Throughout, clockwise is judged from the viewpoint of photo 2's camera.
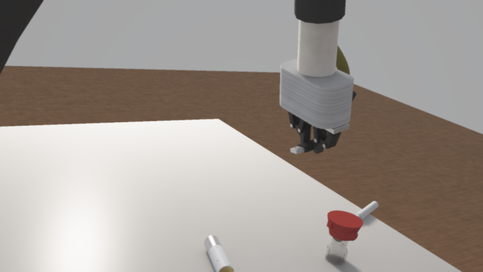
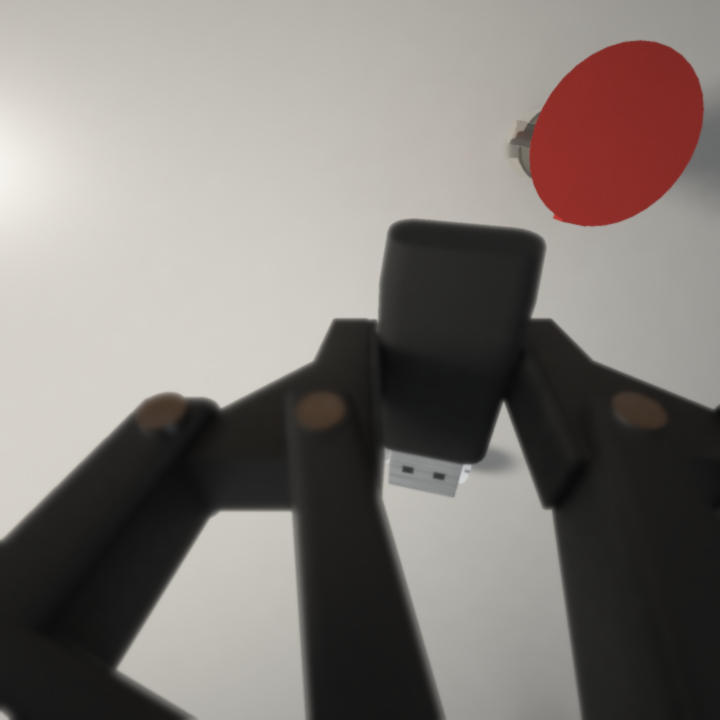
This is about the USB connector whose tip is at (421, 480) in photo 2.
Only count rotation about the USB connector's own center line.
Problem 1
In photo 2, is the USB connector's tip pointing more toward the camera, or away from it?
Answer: Away
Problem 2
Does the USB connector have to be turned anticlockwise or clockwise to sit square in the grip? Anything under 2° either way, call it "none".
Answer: Anticlockwise
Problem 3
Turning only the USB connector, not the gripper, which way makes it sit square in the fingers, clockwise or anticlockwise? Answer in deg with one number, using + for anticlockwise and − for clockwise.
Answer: 14
